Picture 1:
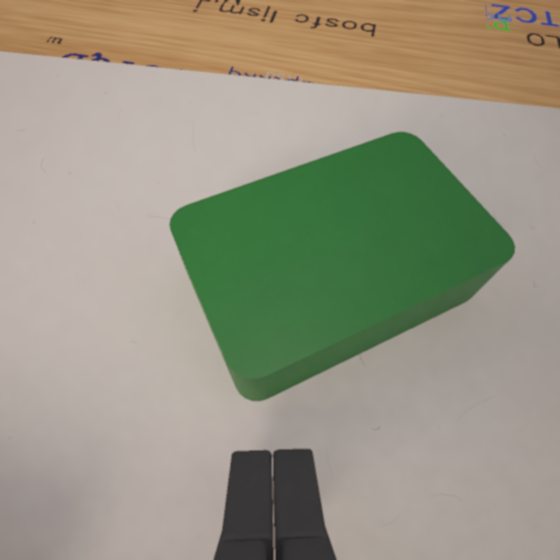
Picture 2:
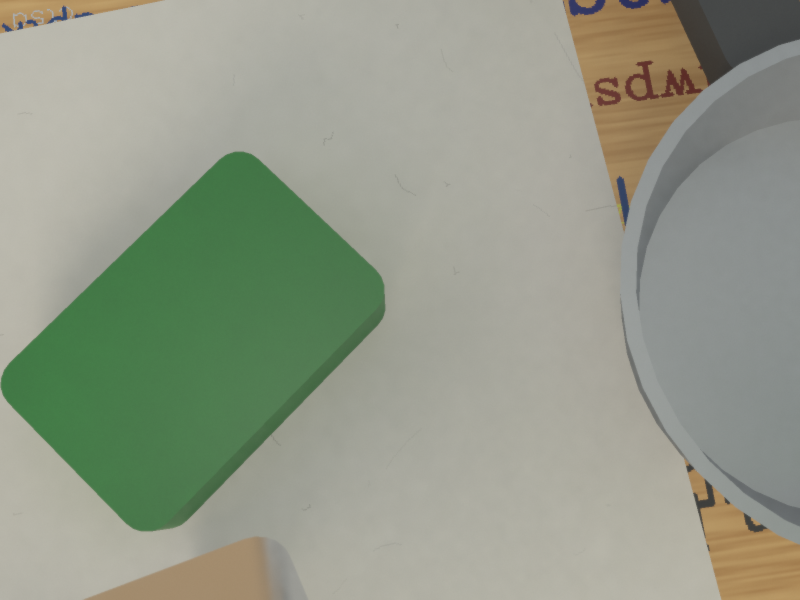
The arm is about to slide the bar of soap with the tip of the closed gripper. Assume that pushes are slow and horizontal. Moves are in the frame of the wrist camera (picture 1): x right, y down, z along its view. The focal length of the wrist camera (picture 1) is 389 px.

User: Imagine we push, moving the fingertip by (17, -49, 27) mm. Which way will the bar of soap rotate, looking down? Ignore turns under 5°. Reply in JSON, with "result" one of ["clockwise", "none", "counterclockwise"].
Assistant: {"result": "clockwise"}
